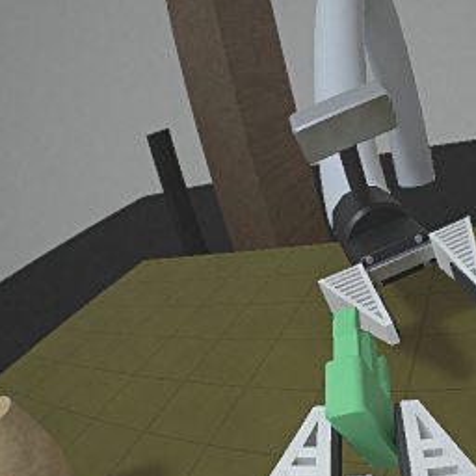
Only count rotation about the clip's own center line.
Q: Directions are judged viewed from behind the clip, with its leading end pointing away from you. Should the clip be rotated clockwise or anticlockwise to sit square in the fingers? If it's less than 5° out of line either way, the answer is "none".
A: Clockwise

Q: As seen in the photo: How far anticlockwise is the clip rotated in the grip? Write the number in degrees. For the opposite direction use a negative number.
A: 18

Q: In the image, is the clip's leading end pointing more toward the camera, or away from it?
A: Away

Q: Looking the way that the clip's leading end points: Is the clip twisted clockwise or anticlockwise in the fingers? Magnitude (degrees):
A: Anticlockwise, 18°

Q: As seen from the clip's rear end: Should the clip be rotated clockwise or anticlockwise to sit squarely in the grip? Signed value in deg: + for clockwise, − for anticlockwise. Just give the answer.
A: 18
